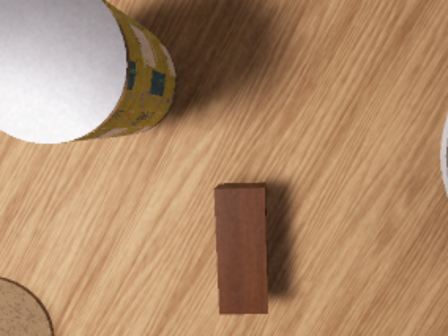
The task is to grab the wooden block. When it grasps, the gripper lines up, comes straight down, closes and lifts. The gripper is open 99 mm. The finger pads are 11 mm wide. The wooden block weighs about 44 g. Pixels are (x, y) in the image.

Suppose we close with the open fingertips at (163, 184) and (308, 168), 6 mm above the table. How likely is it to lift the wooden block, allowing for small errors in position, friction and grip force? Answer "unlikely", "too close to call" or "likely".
too close to call
